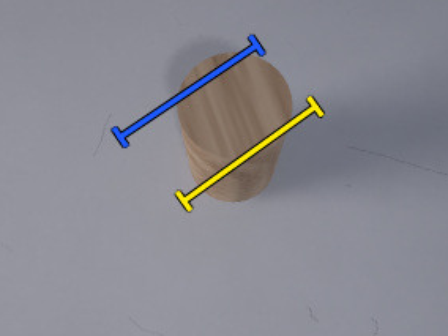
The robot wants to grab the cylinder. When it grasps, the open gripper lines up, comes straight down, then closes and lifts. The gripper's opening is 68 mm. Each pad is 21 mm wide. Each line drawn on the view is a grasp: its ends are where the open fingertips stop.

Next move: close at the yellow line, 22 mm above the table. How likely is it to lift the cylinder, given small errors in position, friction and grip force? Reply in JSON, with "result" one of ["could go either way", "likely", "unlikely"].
{"result": "likely"}
